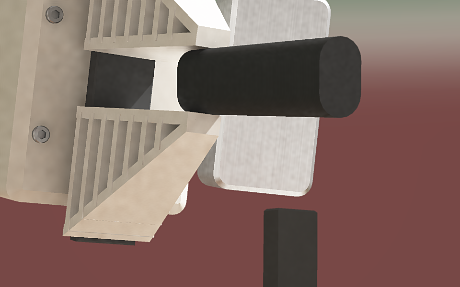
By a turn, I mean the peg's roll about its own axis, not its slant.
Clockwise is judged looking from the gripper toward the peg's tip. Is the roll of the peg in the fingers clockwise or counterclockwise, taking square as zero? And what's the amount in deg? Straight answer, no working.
Clockwise, 7°

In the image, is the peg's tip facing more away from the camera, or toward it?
Toward

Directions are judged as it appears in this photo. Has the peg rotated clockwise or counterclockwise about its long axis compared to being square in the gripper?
Counterclockwise

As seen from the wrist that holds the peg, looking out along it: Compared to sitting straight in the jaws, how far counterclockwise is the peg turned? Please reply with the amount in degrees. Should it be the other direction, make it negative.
-7
